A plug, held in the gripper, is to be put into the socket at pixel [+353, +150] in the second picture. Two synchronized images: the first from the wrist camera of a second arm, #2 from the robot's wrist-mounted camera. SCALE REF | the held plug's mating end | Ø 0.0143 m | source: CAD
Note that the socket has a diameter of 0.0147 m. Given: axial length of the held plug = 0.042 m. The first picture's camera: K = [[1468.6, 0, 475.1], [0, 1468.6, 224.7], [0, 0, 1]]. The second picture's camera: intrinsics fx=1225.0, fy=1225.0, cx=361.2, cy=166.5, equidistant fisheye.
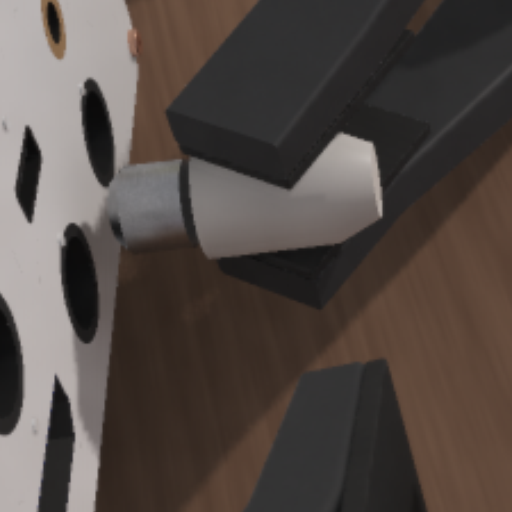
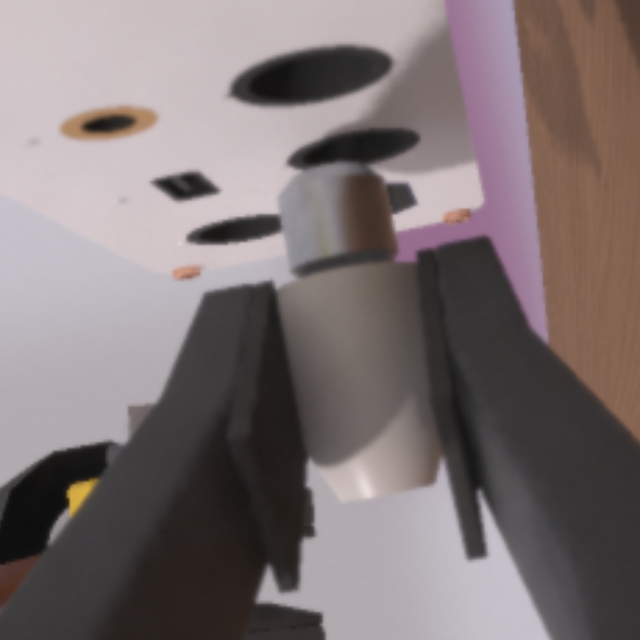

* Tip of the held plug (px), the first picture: (116, 211)
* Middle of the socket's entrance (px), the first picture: (80, 283)
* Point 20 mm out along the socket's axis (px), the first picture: (207, 266)
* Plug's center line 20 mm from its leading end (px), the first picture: (240, 196)
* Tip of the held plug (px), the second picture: (328, 174)
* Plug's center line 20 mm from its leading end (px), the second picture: (356, 324)
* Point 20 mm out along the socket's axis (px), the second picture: (380, 289)
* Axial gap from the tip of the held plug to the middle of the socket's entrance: 5.7 mm
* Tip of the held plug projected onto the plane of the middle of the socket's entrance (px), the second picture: (320, 133)
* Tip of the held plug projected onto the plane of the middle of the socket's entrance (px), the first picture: (81, 216)

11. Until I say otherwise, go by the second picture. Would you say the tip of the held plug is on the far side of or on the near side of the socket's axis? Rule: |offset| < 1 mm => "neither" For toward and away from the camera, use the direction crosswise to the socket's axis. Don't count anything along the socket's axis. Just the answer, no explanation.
Near side

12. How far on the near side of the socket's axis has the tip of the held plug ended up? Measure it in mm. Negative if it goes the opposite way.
+11.3
